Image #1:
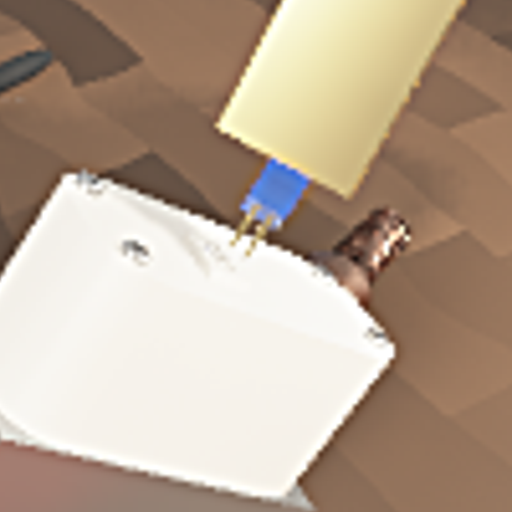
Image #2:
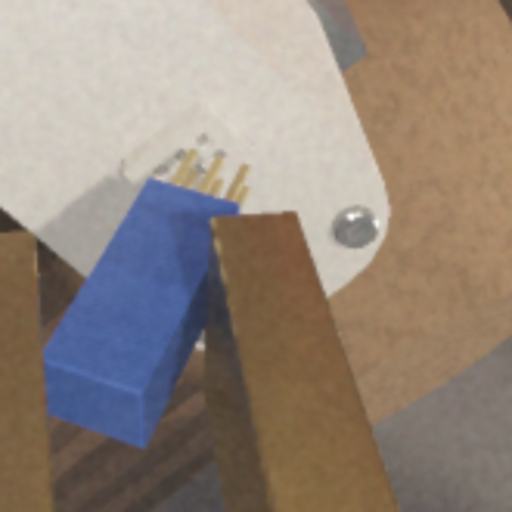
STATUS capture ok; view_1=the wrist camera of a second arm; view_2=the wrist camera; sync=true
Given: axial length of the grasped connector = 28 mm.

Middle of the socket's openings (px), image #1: (218, 256)
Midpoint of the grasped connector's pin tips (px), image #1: (240, 249)
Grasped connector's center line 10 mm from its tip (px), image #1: (275, 191)
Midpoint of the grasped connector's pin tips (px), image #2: (219, 170)
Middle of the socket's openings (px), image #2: (190, 164)
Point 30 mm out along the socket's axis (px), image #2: (247, 418)
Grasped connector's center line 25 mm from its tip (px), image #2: (109, 371)
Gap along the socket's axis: 3.4 mm
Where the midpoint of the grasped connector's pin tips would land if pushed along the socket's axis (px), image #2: (213, 147)
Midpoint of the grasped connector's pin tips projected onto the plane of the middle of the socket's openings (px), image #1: (227, 267)
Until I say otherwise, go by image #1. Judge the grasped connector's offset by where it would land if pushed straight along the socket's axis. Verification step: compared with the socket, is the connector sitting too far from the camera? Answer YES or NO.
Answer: NO
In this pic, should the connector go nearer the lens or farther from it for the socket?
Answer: Farther
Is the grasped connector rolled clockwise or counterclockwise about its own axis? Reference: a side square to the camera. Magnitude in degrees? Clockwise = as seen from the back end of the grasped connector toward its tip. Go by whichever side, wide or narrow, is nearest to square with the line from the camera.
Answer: Can't tell exactly from this view: probably between 15° clockwise and 44° counterclockwise. I'd look again from closer, or from another side.
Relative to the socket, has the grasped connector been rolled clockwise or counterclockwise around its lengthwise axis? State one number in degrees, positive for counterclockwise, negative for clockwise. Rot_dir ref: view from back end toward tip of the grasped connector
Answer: -40
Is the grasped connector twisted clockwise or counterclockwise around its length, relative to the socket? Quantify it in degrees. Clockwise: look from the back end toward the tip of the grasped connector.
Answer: Clockwise, 40°
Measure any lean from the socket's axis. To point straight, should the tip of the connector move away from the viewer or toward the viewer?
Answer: away
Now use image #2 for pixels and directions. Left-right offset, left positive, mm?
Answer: -2.5 mm
